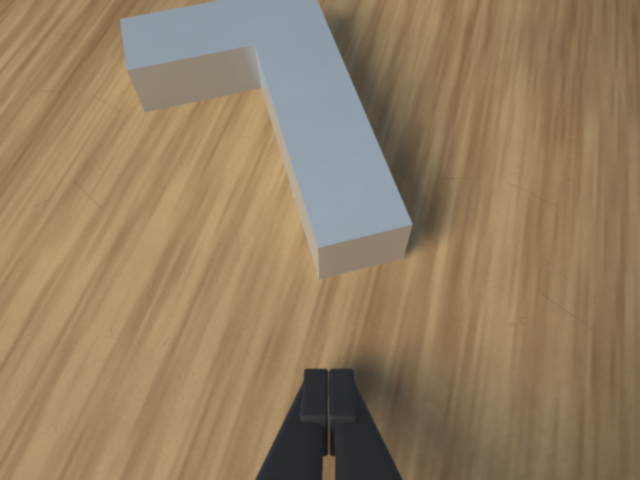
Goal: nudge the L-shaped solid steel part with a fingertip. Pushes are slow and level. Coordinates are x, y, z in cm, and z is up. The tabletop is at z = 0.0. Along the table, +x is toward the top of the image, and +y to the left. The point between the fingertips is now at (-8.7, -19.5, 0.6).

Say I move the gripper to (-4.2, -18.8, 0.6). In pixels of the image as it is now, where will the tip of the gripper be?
(303, 231)

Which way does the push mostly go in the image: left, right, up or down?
up

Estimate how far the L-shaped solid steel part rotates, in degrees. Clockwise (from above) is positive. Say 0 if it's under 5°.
0

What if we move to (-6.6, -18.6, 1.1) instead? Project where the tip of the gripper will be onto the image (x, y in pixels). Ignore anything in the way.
(294, 300)

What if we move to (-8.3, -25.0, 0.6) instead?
(543, 368)
